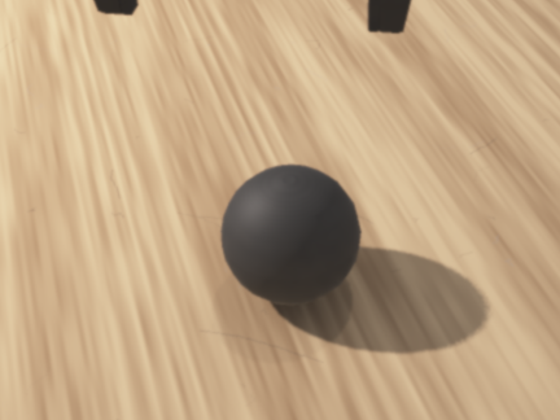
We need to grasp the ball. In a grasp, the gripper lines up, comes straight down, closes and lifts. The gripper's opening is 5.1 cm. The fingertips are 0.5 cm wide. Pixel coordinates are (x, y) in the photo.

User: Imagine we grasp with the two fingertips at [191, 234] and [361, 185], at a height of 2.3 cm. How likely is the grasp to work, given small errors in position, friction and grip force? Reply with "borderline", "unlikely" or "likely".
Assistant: borderline
